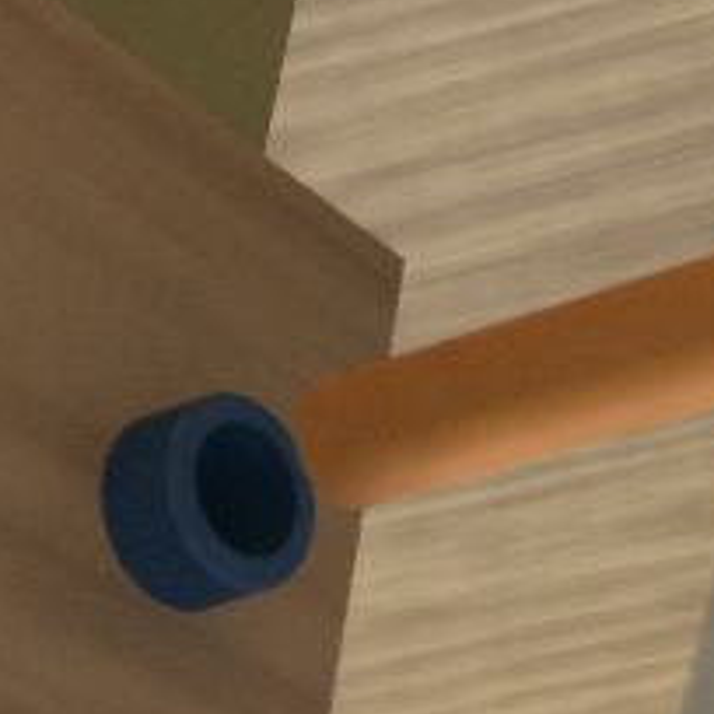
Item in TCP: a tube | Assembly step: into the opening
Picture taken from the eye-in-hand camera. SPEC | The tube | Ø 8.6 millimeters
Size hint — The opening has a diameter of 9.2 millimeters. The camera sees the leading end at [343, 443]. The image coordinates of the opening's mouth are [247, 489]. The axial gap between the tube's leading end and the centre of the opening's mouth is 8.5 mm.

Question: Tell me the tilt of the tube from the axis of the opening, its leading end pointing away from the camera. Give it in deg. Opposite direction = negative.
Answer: +1
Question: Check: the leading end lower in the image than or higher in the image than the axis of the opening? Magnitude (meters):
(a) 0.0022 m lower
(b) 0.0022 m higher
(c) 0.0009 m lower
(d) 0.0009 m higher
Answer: d
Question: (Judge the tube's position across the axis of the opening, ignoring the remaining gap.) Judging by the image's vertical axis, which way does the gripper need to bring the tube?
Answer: Down
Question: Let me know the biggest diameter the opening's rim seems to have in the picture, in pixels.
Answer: 142 px
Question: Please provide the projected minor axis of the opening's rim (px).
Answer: 97 px
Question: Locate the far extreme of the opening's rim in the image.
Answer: [292, 474]
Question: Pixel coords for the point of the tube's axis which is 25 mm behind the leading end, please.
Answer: [662, 346]
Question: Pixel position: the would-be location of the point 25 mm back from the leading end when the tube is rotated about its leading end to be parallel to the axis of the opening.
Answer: [665, 337]
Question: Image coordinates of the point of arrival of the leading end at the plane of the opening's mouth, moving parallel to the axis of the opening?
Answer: [242, 476]
